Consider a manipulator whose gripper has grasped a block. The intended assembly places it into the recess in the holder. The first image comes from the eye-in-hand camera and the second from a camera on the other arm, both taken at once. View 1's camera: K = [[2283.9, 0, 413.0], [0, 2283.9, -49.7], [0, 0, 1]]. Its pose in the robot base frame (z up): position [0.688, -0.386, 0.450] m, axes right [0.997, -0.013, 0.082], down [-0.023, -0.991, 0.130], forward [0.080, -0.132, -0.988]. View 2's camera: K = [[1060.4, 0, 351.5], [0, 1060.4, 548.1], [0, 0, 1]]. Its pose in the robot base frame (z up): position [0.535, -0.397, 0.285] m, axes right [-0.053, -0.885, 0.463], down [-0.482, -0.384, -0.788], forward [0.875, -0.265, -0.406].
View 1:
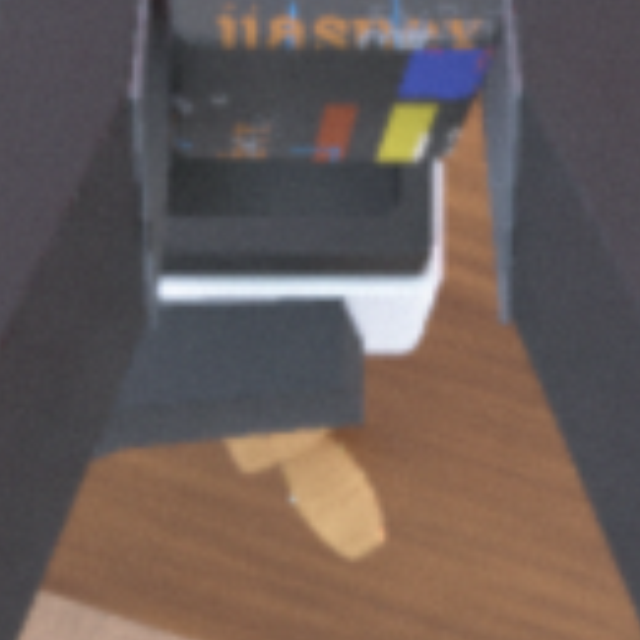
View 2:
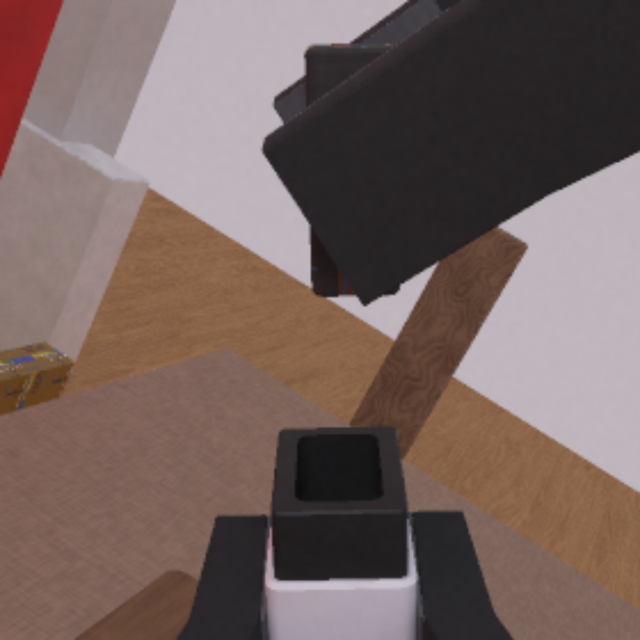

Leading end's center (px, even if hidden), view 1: (313, 91)
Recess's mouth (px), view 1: (270, 150)
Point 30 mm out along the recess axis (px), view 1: (273, 56)
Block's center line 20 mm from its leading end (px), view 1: (329, 16)
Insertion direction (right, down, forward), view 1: [-0.07, 0.36, 0.93]
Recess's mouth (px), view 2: (338, 465)
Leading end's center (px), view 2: (354, 277)
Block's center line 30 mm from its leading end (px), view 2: (351, 59)
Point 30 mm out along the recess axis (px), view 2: (334, 281)
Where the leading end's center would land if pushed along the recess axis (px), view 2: (356, 456)
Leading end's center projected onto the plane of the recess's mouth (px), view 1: (306, 179)
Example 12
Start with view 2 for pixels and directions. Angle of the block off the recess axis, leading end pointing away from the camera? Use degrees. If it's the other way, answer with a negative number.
-2
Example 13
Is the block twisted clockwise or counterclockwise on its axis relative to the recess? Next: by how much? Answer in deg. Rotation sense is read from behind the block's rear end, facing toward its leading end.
0°
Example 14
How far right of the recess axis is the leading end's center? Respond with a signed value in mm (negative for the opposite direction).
+3.0
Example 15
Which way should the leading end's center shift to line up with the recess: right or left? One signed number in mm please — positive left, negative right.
+3.0
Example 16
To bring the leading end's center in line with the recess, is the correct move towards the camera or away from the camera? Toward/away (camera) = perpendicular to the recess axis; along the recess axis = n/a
Towards
